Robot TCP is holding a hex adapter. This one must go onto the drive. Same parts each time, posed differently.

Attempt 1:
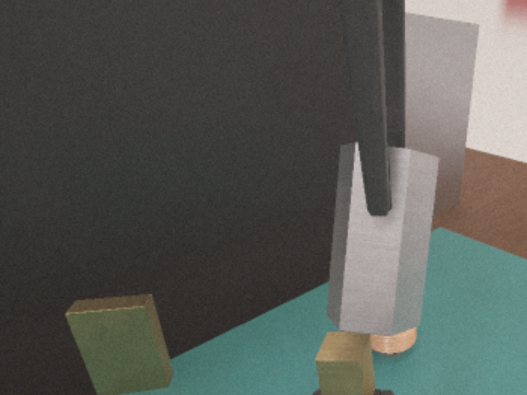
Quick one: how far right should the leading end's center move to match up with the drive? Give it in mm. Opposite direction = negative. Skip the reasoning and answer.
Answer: -9
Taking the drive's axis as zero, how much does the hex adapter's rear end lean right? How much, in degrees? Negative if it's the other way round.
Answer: +11
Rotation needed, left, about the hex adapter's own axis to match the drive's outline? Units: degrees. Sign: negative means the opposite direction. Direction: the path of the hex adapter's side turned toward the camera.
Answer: 0
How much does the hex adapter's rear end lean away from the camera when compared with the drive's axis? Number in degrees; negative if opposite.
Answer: +16
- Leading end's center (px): (373, 321)
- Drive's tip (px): (343, 345)

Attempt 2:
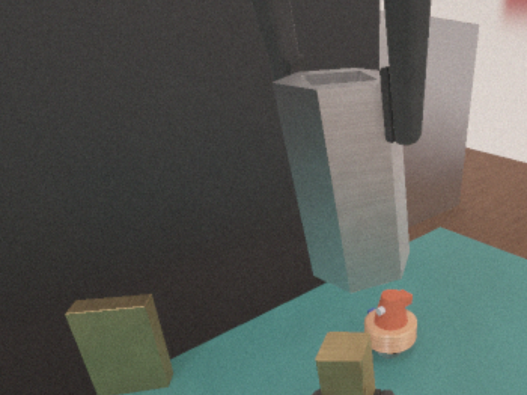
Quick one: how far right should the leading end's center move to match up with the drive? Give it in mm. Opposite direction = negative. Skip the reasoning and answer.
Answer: -8
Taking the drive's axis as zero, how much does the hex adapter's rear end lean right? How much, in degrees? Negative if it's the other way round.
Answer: -2
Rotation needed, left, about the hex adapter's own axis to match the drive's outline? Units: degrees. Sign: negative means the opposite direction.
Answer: +27
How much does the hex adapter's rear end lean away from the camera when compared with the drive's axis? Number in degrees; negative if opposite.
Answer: -6
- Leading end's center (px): (363, 263)
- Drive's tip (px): (343, 345)

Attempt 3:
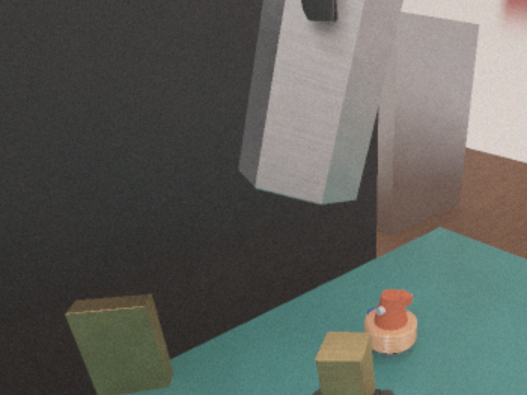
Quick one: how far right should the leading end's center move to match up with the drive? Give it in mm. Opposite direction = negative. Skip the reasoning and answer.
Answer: +5
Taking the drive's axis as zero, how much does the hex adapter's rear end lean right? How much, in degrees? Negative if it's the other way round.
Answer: +18
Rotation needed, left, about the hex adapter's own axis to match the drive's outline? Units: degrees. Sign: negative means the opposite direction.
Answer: +9
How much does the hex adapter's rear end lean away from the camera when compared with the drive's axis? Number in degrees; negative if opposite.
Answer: +2
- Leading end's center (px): (299, 186)
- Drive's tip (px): (343, 345)

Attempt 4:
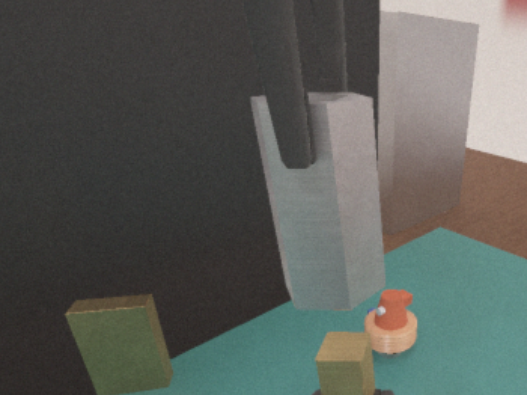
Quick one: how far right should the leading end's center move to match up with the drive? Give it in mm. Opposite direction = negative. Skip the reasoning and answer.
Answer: 0
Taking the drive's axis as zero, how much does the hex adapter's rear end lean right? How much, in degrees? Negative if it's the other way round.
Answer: 0
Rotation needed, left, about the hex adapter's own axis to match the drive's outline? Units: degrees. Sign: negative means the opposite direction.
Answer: 0
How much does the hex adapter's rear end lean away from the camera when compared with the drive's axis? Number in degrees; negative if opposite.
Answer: 0
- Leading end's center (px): (336, 286)
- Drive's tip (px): (343, 345)

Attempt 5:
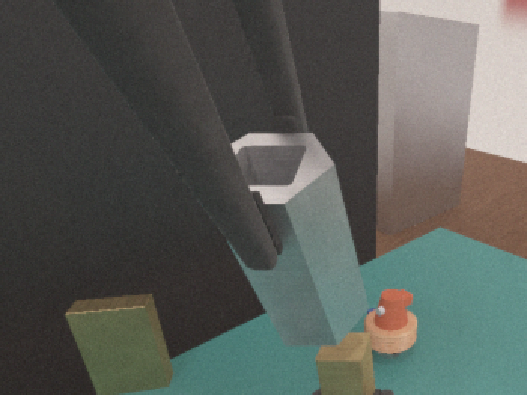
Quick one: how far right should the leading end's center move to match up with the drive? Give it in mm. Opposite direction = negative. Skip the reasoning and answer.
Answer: +5
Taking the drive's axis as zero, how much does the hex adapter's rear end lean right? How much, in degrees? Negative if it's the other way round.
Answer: -7
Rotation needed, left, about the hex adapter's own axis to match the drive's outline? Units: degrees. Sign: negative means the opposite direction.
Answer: +2
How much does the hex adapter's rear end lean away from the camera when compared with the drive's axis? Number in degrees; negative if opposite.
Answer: -20
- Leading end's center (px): (320, 309)
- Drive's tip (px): (343, 345)
